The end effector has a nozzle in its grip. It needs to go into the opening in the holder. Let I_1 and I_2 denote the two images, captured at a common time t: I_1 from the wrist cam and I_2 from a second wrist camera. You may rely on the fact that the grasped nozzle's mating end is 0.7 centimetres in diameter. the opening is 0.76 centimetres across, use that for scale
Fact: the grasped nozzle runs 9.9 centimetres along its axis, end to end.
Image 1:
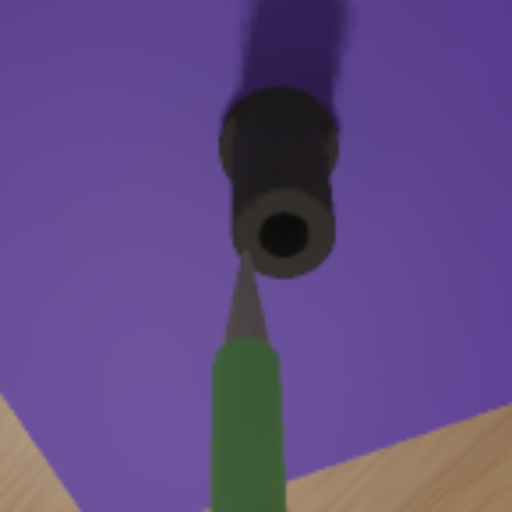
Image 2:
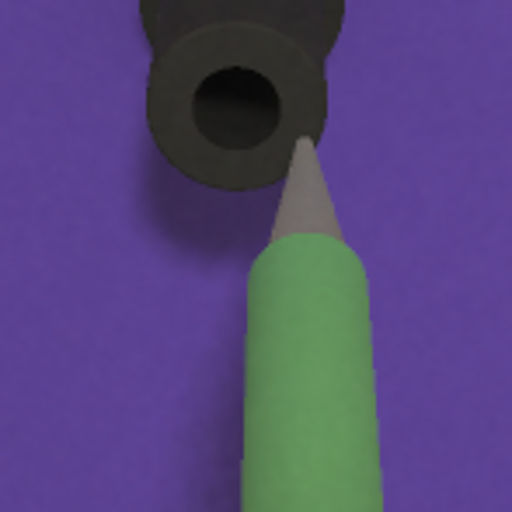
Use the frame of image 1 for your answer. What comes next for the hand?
Move the nozzle 5.7 mm right and 0.8 mm away from the camera. Then push it straight in.
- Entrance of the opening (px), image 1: [284, 235]
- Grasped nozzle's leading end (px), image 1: [245, 255]
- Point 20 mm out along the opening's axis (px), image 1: [288, 308]
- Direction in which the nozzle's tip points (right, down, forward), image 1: [-0.01, -0.62, 0.79]
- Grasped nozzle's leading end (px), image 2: [304, 144]
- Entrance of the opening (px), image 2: [236, 108]
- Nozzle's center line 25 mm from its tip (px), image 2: [307, 271]
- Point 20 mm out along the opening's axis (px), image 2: [231, 201]
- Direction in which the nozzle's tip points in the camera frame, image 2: [-0.02, -0.42, 0.91]
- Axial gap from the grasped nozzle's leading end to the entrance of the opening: 6.8 mm
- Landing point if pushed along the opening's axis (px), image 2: [304, 115]
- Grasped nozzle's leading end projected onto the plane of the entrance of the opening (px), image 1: [245, 231]
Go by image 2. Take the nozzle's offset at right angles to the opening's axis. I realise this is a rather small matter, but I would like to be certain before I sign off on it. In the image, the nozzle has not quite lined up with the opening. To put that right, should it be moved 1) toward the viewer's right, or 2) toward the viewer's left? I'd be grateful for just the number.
2
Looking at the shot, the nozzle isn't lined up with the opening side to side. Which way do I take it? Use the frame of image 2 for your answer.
Left
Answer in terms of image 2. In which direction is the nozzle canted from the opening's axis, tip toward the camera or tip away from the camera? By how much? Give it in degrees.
0°
